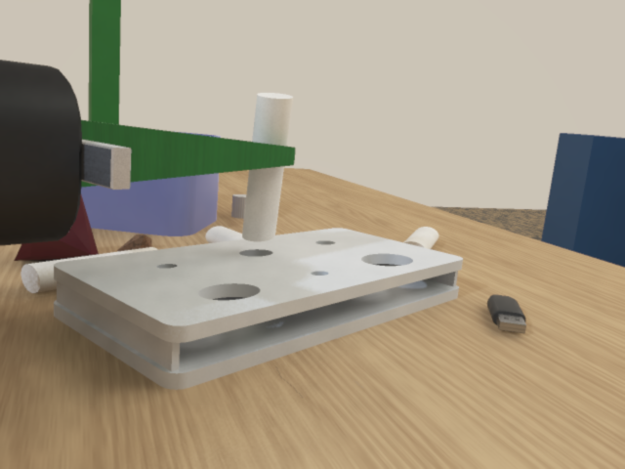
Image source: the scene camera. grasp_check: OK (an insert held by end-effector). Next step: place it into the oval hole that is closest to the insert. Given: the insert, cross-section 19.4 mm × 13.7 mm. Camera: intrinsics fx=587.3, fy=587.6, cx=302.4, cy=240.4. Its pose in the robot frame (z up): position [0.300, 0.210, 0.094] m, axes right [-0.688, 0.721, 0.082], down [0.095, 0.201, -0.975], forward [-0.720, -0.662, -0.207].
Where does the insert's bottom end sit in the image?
(258, 235)
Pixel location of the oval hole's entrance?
(256, 252)
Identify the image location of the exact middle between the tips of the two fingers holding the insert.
(277, 153)
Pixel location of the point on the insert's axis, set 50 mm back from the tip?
(270, 139)
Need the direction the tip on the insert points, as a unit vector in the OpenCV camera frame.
[-0.14, 0.92, 0.38]
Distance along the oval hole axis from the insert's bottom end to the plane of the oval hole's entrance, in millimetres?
9.2 mm
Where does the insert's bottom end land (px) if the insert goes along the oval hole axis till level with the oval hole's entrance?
(257, 253)
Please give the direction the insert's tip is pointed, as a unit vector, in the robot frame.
[-0.09, -0.16, -0.98]
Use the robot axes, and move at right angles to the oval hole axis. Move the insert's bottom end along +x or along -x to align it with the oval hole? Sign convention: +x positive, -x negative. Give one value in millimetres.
0.0
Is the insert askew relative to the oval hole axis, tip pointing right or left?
left
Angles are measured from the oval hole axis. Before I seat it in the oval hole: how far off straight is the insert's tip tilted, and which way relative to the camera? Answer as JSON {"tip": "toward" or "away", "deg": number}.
{"tip": "away", "deg": 10}
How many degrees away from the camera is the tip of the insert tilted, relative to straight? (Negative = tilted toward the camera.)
10°
